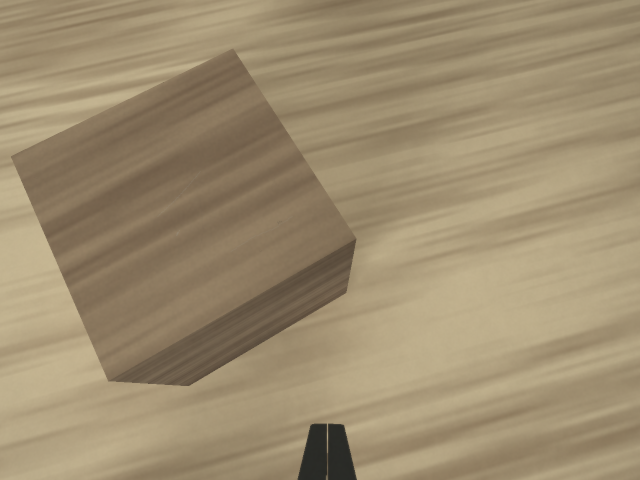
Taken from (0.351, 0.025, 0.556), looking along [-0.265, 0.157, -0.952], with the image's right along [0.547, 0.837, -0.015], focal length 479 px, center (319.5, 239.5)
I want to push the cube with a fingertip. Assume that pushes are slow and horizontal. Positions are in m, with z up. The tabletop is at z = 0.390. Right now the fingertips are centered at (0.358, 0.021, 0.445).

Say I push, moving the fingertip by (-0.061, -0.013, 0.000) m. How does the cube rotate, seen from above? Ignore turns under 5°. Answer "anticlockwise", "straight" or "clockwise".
clockwise

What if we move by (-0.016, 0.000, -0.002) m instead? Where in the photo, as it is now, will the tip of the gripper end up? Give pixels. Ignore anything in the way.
(289, 367)

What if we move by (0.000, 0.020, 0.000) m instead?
(400, 379)

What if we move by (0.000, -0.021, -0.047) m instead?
(270, 460)
